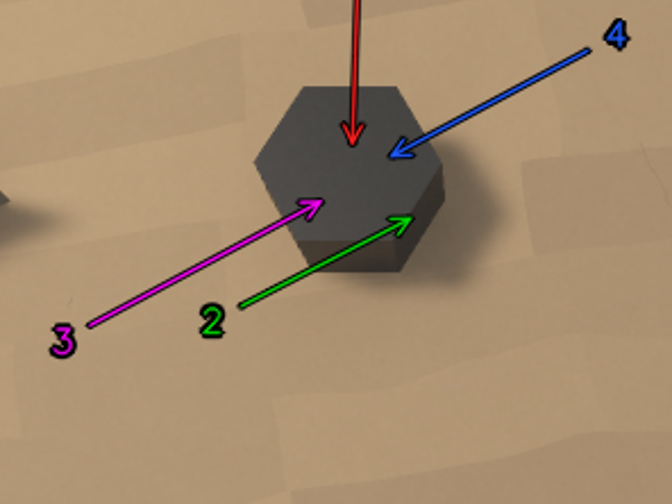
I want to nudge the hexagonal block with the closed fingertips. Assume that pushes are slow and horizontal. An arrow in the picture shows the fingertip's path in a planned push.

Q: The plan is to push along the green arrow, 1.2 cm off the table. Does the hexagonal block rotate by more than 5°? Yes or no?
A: Yes
